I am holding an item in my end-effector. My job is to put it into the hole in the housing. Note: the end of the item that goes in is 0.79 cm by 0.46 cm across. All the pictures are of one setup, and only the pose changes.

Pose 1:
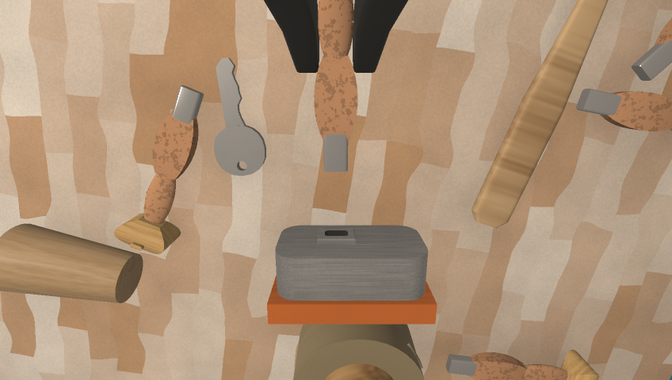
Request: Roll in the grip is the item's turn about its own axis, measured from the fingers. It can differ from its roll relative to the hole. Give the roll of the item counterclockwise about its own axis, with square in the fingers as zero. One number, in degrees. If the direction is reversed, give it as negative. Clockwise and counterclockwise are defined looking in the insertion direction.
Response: 0
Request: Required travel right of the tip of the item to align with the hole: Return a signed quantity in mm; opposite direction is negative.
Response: 0.2
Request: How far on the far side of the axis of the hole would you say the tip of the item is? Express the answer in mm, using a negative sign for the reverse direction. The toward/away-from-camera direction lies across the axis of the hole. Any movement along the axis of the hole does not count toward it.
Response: -3.1
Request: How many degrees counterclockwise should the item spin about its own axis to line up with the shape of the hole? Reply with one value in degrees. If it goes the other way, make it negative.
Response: 0
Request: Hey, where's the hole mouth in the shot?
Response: (336, 233)
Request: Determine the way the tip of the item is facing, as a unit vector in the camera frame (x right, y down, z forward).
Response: [0.00, 0.96, 0.28]

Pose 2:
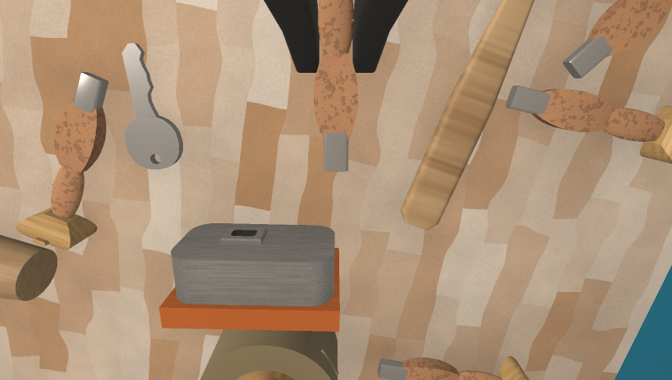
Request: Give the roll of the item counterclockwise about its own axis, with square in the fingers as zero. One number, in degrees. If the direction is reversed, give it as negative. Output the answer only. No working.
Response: 0
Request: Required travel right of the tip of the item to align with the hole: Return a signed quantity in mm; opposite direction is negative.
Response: -30.8
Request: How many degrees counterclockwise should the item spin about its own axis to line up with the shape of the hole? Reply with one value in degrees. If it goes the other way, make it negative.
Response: 0
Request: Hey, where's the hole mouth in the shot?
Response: (244, 232)
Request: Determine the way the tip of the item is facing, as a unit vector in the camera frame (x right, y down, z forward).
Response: [0.00, 0.98, 0.19]

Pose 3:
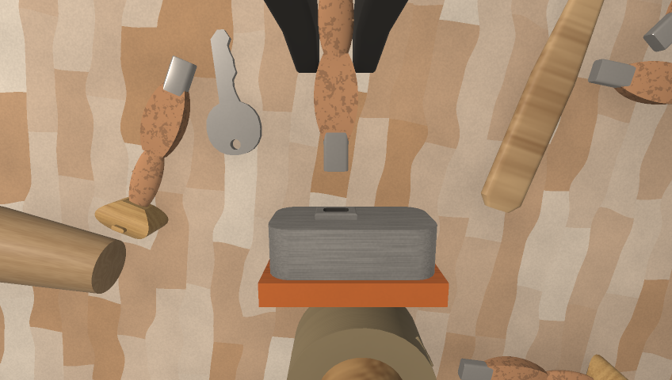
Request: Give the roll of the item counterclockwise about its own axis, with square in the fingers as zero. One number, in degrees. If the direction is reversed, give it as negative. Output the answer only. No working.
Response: 0
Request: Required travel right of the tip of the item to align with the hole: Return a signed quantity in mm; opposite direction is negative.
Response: 0.0
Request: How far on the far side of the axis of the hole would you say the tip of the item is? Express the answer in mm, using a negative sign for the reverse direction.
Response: 0.0
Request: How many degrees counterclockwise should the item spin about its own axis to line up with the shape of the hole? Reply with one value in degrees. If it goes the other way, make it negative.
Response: 0
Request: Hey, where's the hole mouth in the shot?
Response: (336, 209)
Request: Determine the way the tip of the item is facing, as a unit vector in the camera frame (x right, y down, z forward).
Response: [0.00, 0.98, 0.19]
